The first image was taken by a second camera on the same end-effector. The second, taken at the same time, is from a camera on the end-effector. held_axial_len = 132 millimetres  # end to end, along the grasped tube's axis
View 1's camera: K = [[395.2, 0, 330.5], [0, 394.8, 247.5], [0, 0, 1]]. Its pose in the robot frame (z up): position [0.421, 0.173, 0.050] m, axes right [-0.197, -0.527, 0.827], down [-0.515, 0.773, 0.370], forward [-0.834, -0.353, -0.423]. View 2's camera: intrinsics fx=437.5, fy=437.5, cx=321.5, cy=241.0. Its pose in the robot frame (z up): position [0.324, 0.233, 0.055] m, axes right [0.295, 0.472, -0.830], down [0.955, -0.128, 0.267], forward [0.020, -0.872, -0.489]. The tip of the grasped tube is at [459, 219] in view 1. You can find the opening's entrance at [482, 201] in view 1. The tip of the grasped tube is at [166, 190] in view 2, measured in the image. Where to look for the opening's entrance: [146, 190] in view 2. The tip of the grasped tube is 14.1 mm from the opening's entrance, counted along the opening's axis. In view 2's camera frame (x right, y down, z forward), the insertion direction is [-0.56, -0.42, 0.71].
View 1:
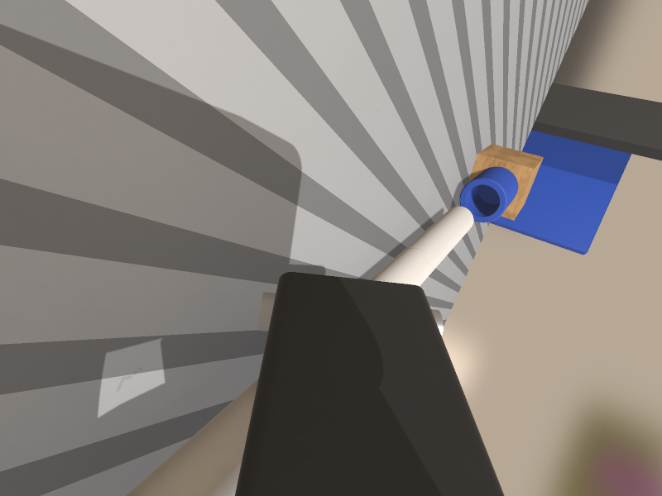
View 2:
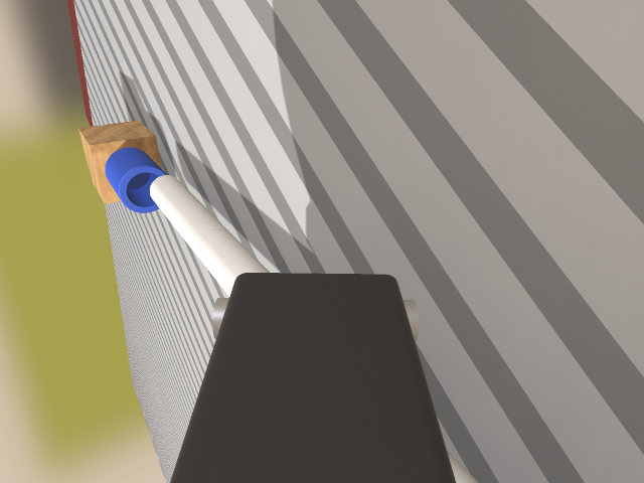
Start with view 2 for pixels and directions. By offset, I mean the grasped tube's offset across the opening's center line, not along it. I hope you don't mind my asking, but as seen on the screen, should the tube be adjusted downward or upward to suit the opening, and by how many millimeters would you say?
Downward, 4 mm
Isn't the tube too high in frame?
Yes
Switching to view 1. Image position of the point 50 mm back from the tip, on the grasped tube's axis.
[403, 275]
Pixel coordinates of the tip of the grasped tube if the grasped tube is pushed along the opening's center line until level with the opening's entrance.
[470, 208]
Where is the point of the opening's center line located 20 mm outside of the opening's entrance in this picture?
[467, 216]
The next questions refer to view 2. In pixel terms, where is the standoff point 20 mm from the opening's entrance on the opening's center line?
[163, 211]
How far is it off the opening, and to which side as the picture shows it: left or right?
3 mm to the right
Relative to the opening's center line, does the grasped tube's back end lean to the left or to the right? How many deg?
0 degrees
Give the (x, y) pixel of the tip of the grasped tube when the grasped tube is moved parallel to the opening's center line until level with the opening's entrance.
[153, 176]
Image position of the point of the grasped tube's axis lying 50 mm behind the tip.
[228, 261]
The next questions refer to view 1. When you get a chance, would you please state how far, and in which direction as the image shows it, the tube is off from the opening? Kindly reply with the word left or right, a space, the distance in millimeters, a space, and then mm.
left 4 mm
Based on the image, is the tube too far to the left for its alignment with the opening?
Yes
